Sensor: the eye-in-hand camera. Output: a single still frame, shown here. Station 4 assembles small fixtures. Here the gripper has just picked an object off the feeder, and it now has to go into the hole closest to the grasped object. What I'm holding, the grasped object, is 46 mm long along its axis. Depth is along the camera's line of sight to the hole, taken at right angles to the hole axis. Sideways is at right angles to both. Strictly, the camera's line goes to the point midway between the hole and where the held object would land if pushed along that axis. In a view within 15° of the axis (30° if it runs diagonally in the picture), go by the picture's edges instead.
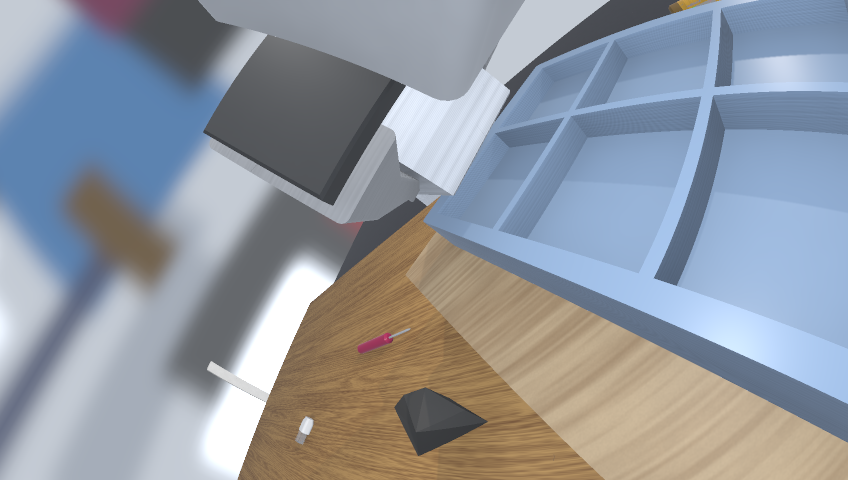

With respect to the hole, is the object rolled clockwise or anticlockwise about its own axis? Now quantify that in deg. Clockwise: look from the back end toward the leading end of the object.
anticlockwise, 1°

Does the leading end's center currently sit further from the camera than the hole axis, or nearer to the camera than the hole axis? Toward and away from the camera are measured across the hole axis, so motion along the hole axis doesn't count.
further

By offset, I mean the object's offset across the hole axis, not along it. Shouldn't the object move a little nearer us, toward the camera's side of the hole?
Yes

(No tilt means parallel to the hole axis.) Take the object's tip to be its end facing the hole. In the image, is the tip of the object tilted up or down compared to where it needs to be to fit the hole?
up

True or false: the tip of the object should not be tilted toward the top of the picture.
True

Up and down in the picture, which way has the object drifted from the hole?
Down

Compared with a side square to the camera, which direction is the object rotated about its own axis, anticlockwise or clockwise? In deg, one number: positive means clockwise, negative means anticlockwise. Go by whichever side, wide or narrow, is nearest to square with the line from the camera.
-20
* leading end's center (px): [457, 147]
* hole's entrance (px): [494, 169]
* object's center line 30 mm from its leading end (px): [409, 115]
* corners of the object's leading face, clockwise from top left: [459, 117], [509, 93], [454, 195], [415, 193]
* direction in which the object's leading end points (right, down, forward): [0.82, 0.46, 0.35]

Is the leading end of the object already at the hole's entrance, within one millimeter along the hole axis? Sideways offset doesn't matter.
no
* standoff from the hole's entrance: 0.0185 m
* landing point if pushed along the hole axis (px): [482, 170]
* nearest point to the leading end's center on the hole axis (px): [468, 145]
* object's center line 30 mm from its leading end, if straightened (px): [413, 109]
